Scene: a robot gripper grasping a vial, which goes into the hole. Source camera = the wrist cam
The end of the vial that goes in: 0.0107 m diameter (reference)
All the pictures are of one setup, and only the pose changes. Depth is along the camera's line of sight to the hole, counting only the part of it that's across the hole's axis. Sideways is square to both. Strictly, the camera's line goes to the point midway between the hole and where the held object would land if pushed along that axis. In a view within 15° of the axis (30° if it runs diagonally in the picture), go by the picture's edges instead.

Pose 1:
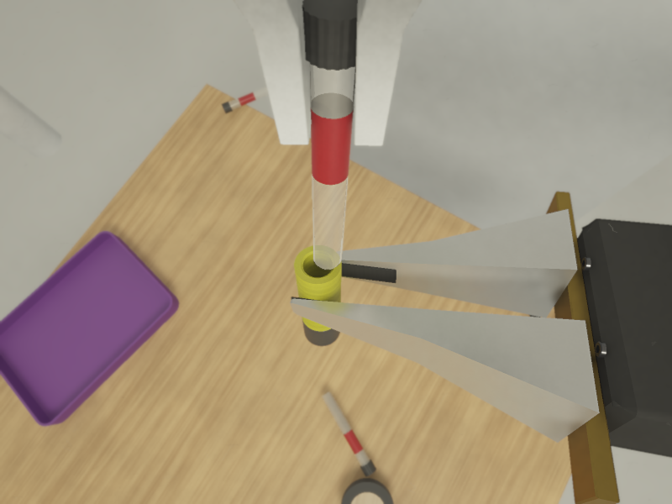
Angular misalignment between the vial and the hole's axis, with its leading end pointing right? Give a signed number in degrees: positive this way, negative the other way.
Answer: -2.1

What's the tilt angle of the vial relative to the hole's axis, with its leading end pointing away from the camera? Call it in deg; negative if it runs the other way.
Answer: +0.2

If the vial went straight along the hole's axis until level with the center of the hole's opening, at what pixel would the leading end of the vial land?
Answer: (327, 264)

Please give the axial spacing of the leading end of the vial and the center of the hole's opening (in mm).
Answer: 4

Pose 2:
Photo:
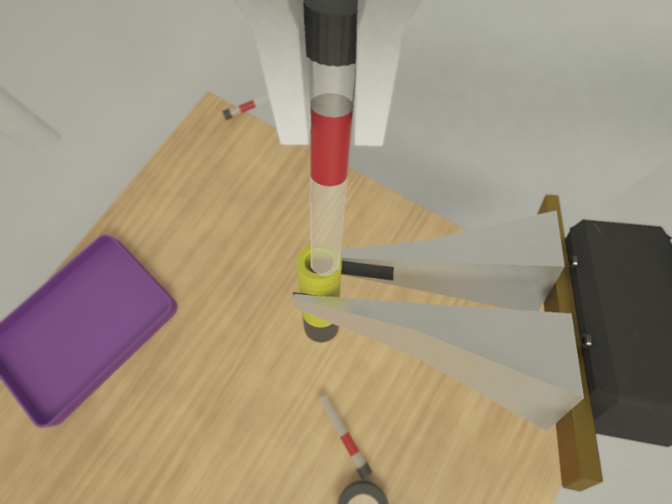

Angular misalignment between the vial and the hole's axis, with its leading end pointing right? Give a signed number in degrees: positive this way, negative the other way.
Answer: -2.3

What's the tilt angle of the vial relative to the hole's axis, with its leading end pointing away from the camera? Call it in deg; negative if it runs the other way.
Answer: -1.5

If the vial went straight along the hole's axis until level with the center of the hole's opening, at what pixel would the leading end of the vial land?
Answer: (325, 278)

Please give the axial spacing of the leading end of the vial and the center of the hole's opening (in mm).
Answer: 9

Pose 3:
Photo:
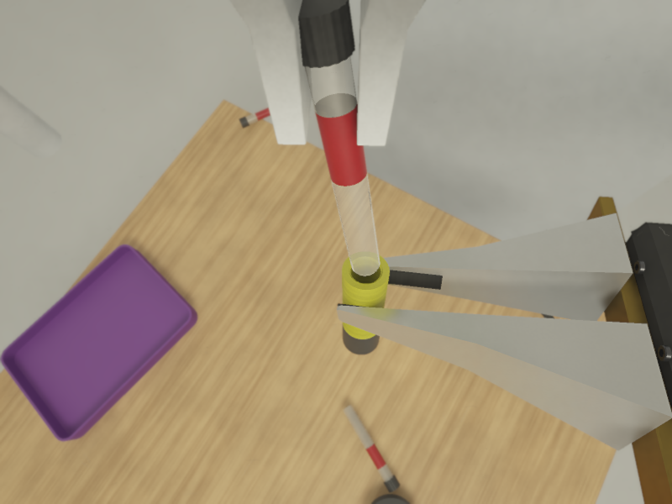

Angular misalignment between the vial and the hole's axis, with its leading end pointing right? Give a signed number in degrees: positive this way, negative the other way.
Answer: +9.0

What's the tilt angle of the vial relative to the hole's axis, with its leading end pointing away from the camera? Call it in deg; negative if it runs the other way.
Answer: -0.3

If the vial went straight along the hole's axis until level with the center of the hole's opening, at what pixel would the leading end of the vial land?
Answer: (365, 273)

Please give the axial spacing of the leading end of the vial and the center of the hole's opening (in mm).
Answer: 5

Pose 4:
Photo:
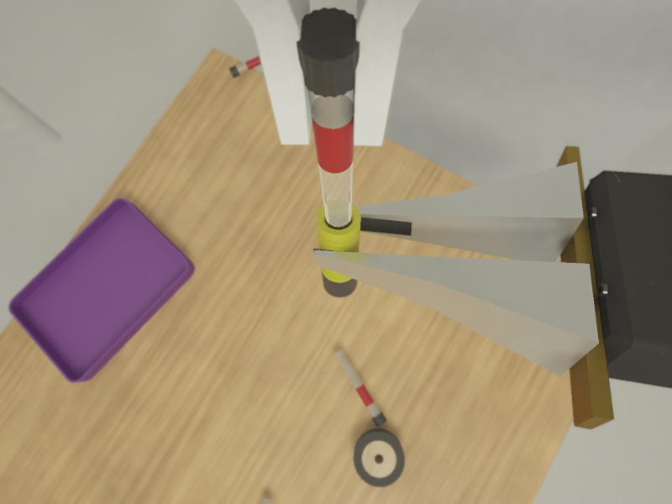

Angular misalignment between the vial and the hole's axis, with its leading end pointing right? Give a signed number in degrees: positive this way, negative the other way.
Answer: +0.7

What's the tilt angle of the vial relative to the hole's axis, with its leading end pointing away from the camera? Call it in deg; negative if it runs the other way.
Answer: +14.0

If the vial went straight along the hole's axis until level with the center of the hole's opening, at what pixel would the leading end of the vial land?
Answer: (338, 220)

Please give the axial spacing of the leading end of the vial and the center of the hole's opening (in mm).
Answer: 4

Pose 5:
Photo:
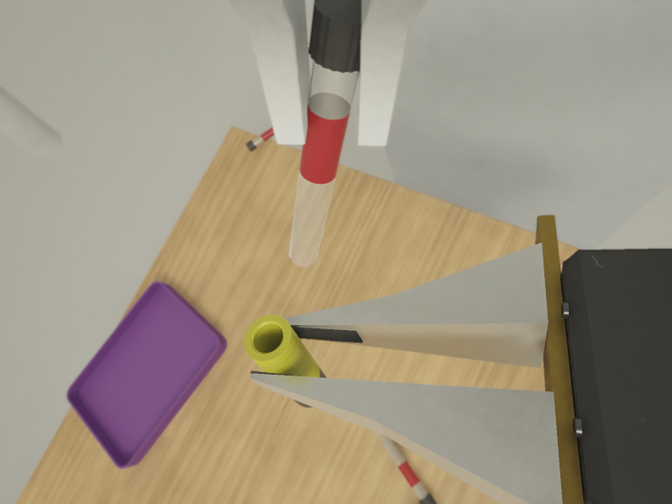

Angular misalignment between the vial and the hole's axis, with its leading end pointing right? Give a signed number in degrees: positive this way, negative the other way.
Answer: -18.3

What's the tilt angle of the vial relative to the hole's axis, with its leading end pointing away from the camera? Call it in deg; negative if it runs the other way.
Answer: +13.5

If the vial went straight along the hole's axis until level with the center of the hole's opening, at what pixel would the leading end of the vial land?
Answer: (310, 271)

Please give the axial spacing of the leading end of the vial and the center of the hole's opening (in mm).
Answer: 11

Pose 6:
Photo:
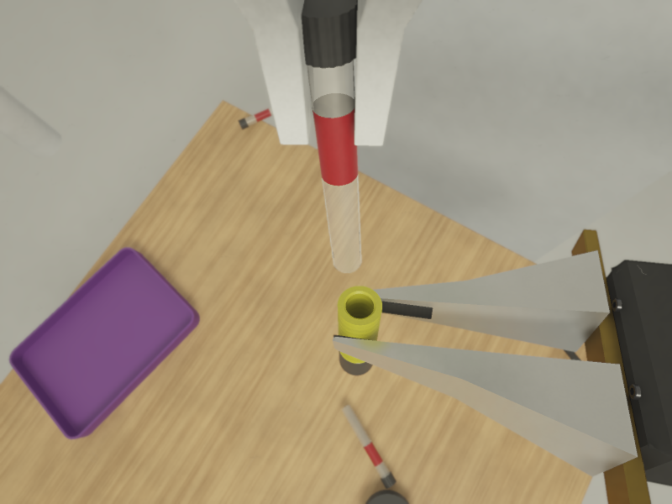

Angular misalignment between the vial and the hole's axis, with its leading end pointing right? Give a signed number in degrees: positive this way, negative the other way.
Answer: +3.4

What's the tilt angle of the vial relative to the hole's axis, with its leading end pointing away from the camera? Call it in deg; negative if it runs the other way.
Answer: -1.4

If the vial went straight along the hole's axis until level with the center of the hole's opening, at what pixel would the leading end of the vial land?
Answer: (347, 291)

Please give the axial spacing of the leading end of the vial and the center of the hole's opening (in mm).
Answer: 21

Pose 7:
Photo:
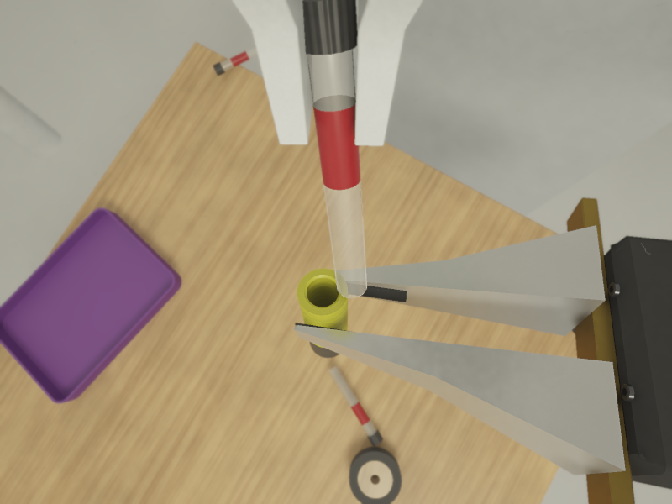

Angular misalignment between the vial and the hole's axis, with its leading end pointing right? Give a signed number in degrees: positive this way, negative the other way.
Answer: +3.5

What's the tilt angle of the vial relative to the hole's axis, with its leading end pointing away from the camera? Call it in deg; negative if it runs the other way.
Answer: -20.6

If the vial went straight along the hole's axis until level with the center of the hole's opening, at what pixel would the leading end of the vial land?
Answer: (352, 290)

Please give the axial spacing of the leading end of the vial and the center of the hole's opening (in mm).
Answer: 2

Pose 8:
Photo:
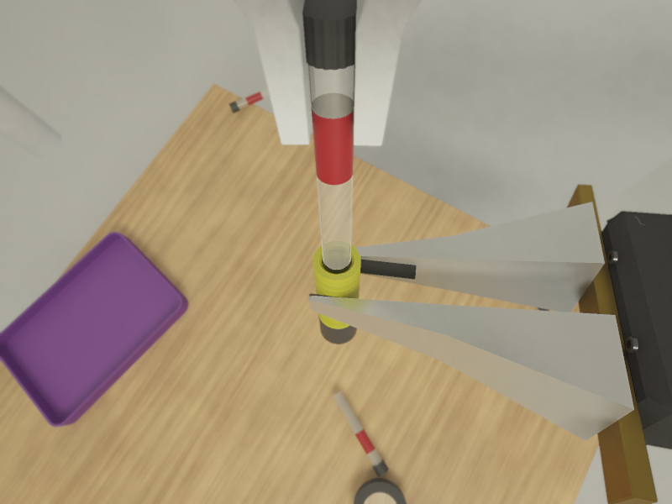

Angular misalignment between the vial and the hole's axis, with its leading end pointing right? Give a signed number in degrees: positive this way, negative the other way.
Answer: 0.0

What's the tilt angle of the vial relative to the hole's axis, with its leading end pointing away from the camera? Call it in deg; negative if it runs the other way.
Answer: 0.0

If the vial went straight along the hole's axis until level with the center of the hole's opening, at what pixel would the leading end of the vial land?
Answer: (336, 259)

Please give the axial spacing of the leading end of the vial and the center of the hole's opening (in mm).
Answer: 0
